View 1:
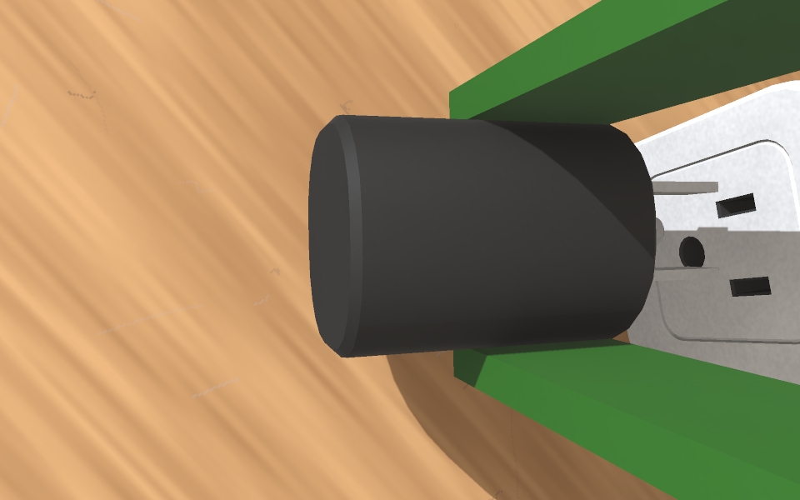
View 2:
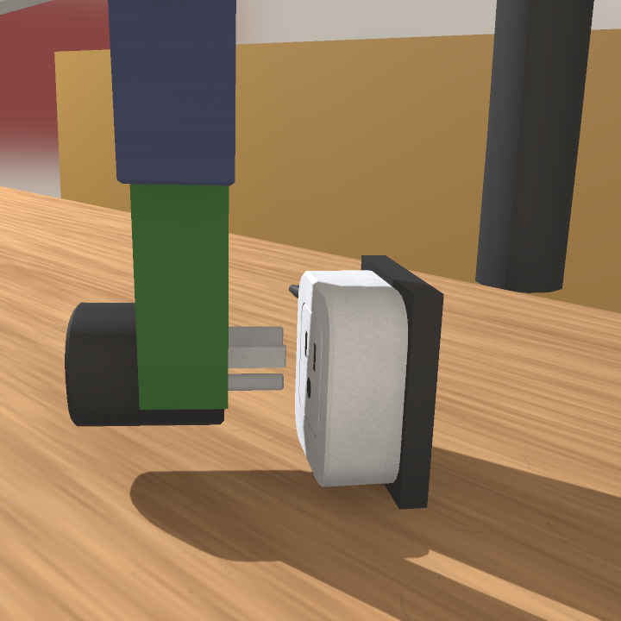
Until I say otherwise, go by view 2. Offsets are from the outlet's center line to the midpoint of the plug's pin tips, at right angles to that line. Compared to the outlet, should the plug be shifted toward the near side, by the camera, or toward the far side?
Toward the near side, 3.5 mm.
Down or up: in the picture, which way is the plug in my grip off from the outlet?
up
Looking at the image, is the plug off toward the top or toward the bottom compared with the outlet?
It's off toward the top of the image.
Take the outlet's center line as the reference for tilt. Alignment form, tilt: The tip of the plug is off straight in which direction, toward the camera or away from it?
The tip is off straight by 4.9° toward the camera.
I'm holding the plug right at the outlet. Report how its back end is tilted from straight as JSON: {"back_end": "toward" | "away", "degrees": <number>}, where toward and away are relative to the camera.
{"back_end": "away", "degrees": 4.9}
